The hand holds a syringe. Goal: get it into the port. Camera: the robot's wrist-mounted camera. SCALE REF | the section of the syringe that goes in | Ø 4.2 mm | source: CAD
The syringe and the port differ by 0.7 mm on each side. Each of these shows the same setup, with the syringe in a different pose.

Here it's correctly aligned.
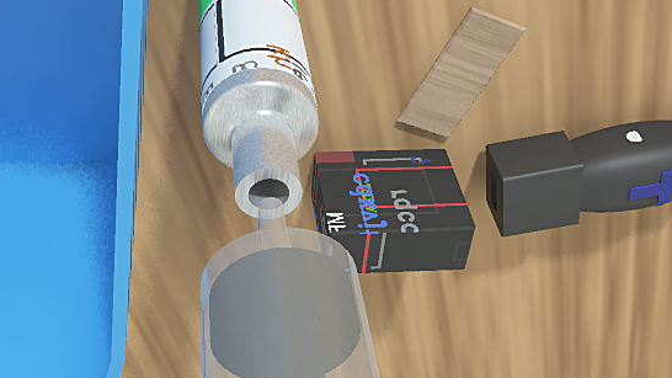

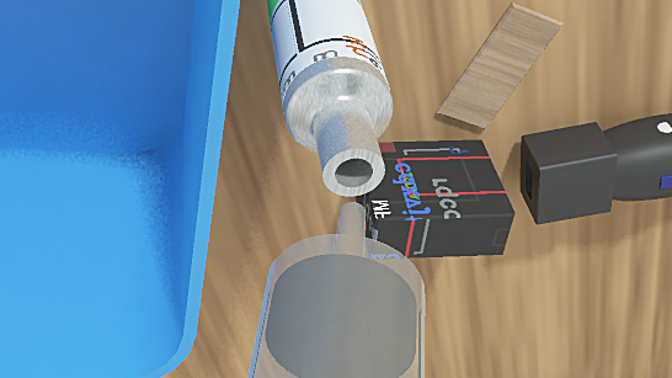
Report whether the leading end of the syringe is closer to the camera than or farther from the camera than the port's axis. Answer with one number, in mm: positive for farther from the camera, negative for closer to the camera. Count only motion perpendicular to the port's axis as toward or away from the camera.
-4
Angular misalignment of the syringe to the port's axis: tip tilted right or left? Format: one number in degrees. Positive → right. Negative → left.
13
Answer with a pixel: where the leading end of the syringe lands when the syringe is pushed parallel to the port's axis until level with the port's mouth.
(340, 157)
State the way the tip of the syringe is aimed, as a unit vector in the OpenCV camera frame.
[0.15, -0.63, 0.76]

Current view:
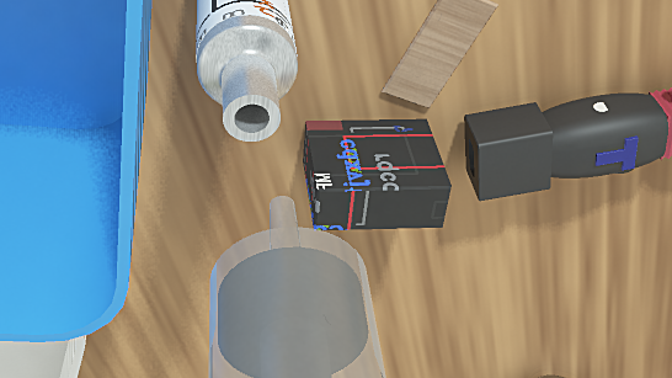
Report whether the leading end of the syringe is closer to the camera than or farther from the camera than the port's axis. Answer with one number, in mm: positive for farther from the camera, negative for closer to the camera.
-3
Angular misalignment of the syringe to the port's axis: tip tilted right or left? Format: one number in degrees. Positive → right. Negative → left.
1
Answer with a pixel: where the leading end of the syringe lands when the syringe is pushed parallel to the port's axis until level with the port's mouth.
(269, 102)
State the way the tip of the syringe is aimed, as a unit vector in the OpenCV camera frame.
[-0.04, -0.63, 0.77]

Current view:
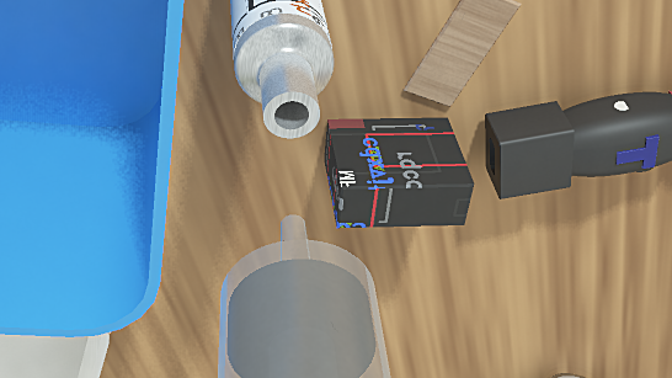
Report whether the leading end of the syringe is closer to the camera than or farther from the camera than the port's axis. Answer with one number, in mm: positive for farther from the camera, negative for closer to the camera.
0
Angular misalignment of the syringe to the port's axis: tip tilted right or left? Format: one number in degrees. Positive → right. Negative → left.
2
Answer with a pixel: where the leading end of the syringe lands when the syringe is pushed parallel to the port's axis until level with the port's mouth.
(279, 115)
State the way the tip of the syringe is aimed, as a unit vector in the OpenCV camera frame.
[-0.02, -0.58, 0.81]

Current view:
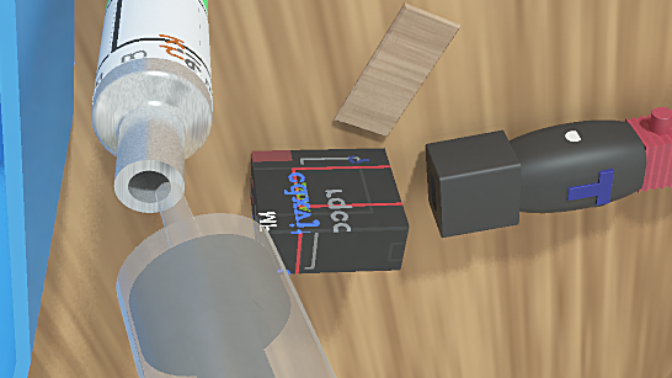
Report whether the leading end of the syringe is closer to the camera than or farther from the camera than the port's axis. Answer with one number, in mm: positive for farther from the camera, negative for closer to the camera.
-2
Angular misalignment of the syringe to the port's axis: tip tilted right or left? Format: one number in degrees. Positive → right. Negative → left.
-15
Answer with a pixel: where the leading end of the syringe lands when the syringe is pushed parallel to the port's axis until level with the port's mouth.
(168, 176)
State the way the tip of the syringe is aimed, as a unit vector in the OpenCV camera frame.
[-0.33, -0.64, 0.69]

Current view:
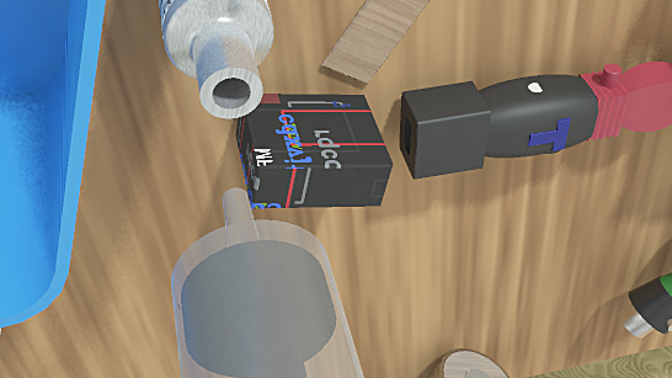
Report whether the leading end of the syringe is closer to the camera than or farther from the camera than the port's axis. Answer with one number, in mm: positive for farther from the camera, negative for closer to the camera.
3
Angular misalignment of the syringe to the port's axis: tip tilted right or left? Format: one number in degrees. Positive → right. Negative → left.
0
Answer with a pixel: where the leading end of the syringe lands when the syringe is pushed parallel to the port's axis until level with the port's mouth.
(219, 115)
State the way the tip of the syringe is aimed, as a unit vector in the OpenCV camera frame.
[-0.16, -0.64, 0.75]

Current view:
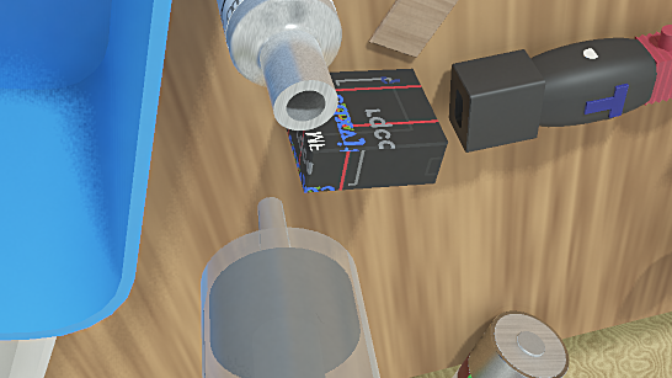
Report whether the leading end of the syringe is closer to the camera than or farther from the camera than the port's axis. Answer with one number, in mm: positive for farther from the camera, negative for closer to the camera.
5
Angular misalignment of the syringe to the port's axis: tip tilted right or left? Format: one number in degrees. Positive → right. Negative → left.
4
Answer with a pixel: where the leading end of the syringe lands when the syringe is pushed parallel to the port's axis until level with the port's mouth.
(255, 145)
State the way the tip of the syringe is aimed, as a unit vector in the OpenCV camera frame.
[-0.07, -0.63, 0.78]

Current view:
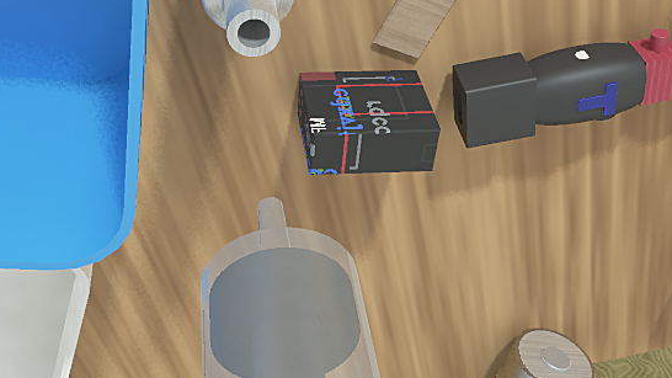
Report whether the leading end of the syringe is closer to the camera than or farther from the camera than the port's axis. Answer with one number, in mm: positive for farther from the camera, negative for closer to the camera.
3
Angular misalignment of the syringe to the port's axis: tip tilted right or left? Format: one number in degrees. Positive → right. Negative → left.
0
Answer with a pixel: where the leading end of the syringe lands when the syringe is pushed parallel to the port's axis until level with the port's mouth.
(250, 48)
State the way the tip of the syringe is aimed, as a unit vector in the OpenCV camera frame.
[-0.07, -0.63, 0.78]
